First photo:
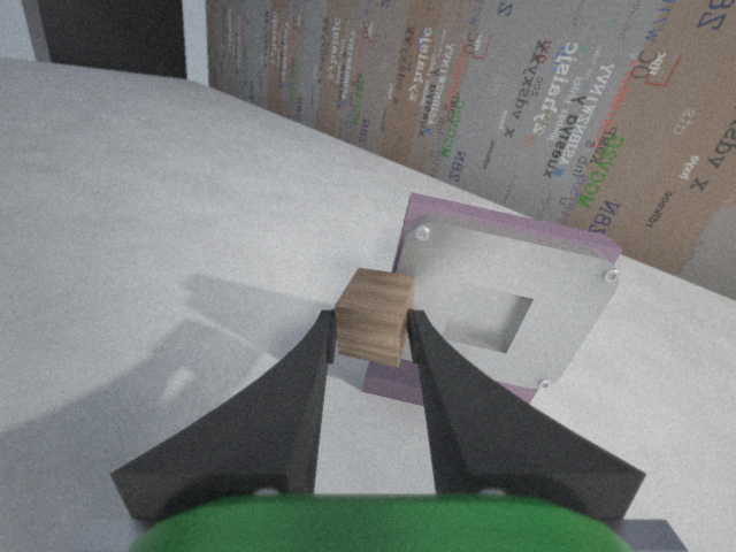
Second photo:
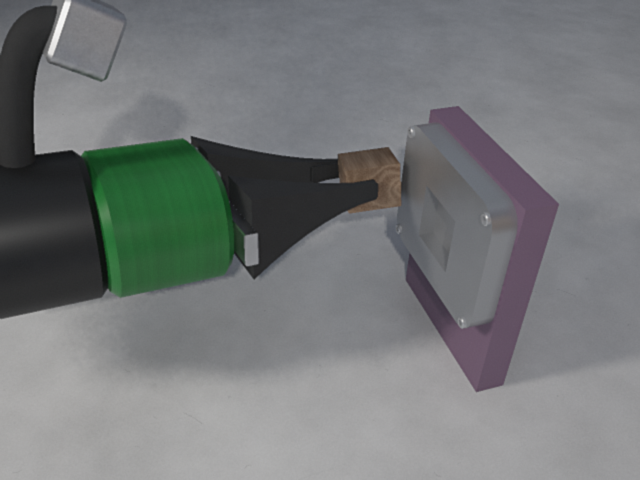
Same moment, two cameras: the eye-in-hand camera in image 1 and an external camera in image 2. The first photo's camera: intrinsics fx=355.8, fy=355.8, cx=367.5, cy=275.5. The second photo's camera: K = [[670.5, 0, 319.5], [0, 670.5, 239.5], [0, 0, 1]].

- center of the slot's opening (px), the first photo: (484, 319)
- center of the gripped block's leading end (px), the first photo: (386, 294)
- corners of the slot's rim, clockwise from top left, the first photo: (461, 282), (533, 298), (506, 353), (440, 338)
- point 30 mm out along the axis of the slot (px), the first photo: (497, 368)
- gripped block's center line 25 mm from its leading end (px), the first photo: (369, 332)
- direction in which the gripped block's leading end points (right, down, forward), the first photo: [0.29, -0.51, 0.81]
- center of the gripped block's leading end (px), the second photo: (395, 176)
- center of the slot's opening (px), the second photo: (435, 228)
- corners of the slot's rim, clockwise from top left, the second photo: (426, 185), (455, 221), (445, 272), (418, 234)
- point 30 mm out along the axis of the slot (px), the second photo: (377, 239)
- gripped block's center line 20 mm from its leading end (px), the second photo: (357, 181)
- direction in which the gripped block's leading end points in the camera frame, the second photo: [0.99, -0.15, 0.09]
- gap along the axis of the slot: 2.7 mm
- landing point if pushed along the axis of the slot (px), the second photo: (399, 175)
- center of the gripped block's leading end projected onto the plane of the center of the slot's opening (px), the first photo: (386, 291)
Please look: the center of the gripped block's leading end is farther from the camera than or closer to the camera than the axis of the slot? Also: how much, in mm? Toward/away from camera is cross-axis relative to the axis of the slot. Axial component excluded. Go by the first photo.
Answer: closer, 16.6 mm
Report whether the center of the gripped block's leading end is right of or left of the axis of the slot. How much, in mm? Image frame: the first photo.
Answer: left, 41.1 mm
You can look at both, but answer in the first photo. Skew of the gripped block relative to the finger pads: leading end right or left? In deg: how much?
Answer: right, 17.1°
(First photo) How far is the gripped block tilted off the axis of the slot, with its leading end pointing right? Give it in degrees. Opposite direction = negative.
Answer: 9.8
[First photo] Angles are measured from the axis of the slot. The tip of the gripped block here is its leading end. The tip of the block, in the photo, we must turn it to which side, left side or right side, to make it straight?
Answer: left
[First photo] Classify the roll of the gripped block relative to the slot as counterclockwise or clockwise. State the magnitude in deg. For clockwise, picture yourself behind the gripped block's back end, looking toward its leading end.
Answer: counterclockwise, 10.6°
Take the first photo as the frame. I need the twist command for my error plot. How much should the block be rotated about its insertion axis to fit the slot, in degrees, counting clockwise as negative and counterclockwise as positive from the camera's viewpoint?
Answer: -10.6°
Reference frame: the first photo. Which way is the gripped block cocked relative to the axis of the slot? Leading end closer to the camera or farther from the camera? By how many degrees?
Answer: closer, 2.0°
